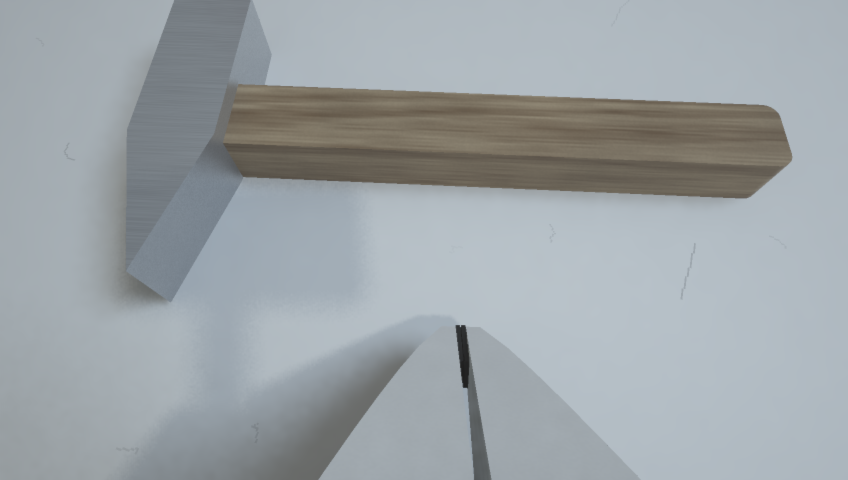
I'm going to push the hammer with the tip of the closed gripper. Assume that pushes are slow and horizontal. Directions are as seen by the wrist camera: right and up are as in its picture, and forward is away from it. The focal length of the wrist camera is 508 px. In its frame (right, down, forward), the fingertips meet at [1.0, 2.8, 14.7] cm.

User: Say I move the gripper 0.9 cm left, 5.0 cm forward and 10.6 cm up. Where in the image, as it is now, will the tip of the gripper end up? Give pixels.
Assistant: [426, 38]

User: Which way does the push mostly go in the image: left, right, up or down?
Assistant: up

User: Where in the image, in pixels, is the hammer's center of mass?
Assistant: [231, 118]

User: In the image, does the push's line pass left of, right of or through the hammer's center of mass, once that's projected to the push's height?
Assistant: Right of it

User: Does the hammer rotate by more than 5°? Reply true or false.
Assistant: true
